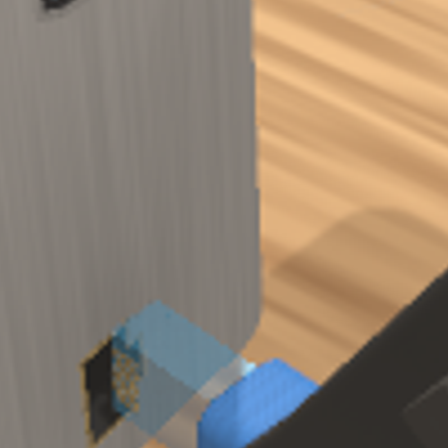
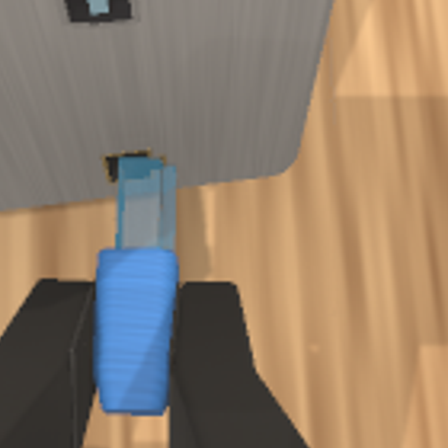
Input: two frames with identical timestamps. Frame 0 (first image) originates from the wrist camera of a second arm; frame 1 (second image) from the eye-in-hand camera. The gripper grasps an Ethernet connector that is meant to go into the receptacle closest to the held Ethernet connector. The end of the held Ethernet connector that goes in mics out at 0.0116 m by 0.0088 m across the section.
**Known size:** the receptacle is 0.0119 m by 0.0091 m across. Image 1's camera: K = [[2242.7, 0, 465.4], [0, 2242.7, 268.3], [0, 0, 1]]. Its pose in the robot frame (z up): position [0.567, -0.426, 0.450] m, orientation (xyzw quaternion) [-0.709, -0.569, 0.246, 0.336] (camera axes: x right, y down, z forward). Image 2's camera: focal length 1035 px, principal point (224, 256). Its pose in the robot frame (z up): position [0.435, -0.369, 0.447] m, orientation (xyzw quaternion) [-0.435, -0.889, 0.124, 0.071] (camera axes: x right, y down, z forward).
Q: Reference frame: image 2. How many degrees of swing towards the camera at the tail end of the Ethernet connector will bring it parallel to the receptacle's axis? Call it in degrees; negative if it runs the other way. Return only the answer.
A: 3.0

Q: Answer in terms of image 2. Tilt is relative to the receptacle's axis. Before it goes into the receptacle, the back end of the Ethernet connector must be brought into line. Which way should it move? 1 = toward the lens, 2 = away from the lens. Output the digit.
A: 1

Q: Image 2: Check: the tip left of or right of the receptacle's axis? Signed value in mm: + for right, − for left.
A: 2.2
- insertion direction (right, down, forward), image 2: [-0.14, -0.95, 0.28]

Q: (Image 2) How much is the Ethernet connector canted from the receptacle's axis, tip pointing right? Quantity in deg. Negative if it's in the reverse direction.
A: 8.9

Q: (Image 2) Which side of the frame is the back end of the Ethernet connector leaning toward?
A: Left
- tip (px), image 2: (142, 168)
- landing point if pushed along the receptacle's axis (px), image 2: (141, 156)
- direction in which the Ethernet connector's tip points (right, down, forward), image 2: [0.02, -0.97, 0.23]
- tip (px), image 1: (134, 354)
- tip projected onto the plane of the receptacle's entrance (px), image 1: (118, 346)
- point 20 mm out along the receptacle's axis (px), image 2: (143, 282)
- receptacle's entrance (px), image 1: (107, 386)
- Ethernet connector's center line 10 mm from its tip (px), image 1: (203, 402)
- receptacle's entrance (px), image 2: (128, 167)

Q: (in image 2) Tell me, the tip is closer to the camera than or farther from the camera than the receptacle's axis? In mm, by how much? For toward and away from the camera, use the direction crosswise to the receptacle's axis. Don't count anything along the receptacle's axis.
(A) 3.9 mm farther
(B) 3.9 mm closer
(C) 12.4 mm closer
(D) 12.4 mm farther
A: B

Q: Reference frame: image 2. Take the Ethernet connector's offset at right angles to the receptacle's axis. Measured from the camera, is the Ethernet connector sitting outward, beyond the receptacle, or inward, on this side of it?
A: Inward

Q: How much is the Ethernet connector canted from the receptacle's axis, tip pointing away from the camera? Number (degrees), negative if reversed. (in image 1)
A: 3.4
